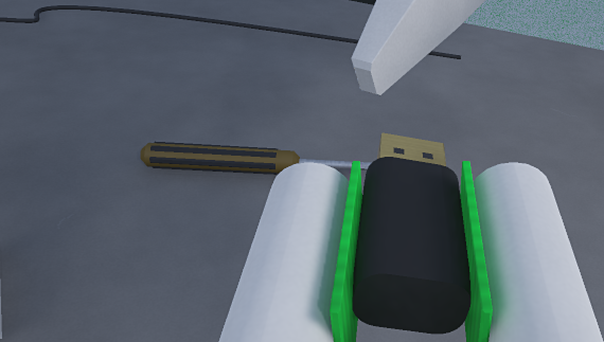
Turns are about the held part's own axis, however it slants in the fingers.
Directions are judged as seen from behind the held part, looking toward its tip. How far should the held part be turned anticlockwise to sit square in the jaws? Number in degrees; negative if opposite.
11.4
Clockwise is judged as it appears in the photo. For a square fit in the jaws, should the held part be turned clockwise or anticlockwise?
anticlockwise
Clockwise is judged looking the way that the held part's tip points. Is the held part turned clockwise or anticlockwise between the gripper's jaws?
clockwise
